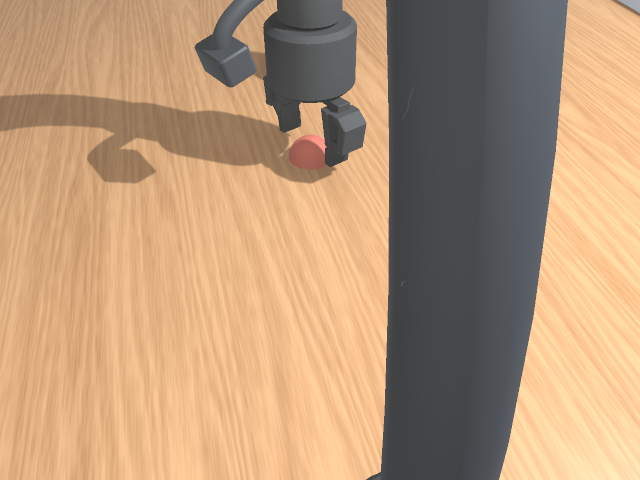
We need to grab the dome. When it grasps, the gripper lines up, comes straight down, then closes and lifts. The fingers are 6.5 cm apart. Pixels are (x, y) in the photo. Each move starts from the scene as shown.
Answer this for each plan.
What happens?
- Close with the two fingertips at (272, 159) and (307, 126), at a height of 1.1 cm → It slips out of the fingers as they lift.
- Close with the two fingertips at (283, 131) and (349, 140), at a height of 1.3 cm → It slips out of the fingers as they lift.
